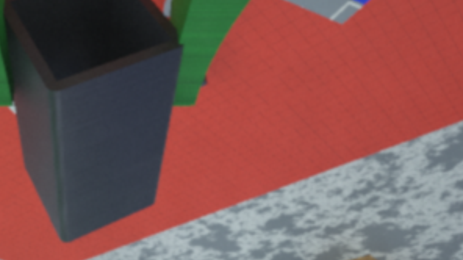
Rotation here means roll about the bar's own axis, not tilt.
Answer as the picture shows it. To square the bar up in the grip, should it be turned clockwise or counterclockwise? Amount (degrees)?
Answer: Clockwise, 26°
